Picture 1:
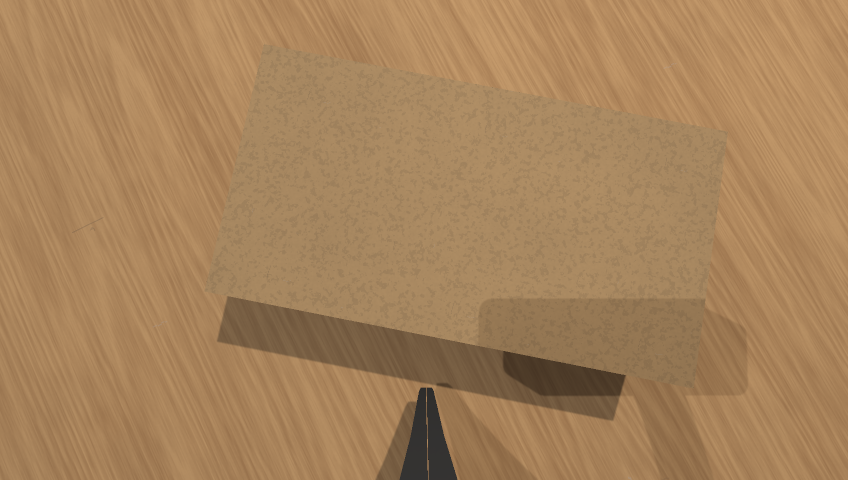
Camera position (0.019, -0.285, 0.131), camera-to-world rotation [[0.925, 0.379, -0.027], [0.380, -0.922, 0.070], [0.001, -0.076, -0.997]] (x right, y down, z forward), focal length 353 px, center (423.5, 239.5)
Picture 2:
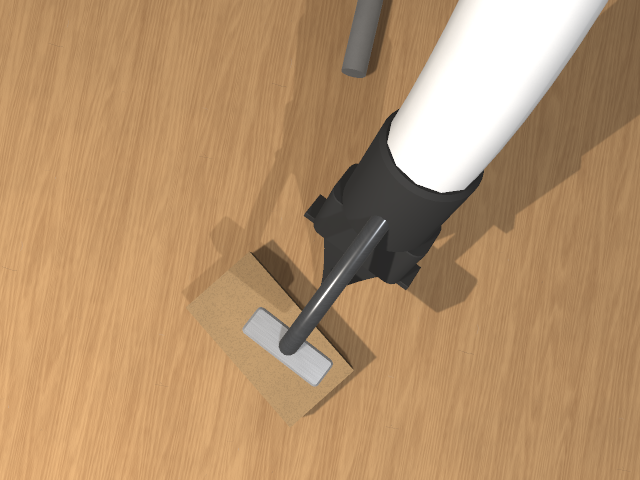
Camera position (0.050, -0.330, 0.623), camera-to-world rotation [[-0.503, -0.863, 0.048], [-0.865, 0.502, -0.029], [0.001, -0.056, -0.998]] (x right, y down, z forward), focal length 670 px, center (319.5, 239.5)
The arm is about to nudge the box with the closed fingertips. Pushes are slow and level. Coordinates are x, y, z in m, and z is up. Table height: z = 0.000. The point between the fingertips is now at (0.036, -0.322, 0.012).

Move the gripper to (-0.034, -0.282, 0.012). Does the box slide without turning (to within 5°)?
No

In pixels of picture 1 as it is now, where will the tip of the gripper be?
(280, 198)
